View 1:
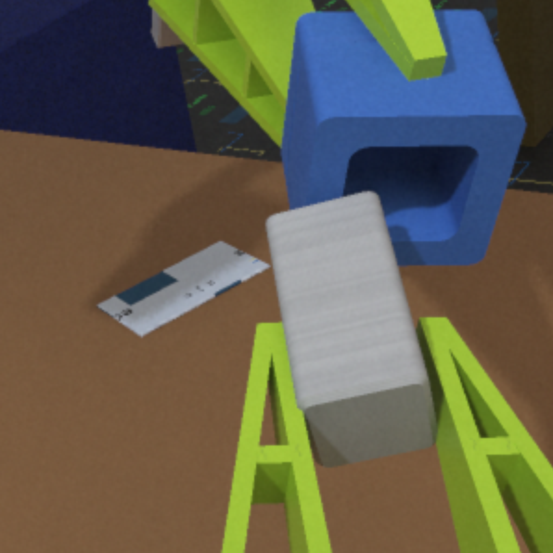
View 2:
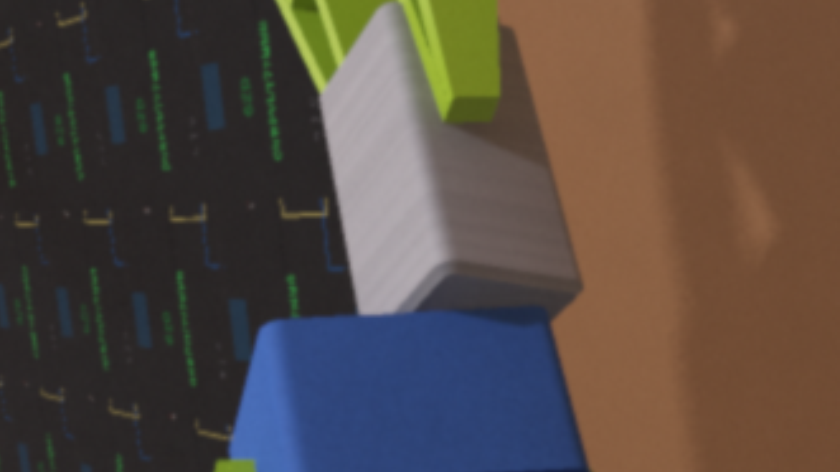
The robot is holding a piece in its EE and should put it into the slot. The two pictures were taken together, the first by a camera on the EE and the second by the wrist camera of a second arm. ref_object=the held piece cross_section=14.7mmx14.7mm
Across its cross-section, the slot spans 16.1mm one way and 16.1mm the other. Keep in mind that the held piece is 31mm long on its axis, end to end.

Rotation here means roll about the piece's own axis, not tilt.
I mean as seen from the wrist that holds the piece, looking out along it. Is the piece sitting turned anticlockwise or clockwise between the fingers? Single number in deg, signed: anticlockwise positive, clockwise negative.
17

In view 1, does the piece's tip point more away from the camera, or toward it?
Away

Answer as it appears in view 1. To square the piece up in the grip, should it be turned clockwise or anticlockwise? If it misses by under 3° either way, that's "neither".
Clockwise

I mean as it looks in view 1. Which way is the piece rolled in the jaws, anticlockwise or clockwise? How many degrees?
Anticlockwise, 17°

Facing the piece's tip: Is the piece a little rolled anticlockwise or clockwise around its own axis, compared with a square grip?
Clockwise
